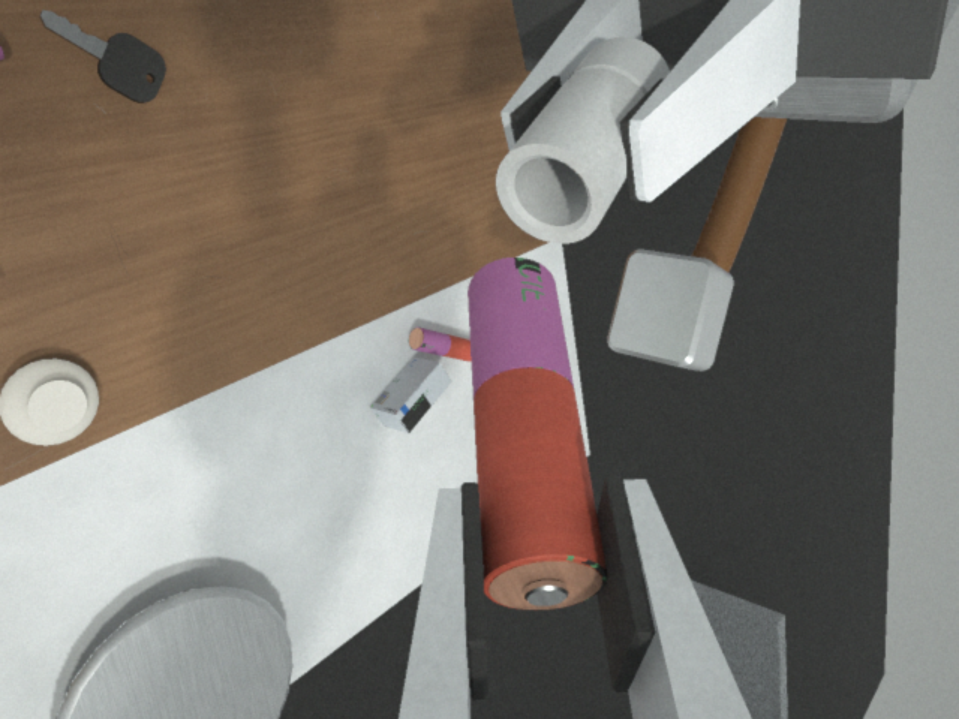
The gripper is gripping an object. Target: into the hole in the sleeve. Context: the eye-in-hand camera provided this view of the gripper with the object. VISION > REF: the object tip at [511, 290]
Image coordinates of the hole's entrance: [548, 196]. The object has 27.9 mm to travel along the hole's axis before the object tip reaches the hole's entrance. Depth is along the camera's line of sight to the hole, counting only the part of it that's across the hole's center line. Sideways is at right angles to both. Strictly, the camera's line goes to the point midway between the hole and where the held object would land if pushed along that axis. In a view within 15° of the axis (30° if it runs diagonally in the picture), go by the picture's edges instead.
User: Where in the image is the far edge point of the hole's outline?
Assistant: [532, 221]
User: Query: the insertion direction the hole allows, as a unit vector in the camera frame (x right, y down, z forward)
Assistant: [0.44, -0.69, 0.58]
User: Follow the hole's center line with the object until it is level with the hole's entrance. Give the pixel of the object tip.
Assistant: [573, 195]
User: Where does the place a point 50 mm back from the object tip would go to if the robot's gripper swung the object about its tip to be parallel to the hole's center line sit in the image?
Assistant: [340, 552]
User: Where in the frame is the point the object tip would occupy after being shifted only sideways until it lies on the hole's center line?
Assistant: [484, 289]
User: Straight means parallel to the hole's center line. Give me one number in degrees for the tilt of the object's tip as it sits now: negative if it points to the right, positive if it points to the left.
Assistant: +25°
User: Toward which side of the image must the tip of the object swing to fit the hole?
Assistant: Right
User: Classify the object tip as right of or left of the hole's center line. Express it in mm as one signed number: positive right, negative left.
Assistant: 3.8
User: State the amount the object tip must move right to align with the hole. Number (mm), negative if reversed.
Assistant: -3.8
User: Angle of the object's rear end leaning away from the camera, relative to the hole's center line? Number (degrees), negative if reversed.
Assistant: -14
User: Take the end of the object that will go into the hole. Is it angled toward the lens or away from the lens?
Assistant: Away from the lens
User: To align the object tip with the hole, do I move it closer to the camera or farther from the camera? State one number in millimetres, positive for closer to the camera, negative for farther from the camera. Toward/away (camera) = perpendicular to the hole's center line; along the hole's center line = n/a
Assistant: -3.6
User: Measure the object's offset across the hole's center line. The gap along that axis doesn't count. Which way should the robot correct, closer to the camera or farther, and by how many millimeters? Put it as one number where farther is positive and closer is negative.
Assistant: +3.6 mm
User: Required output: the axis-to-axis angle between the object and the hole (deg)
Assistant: 29°
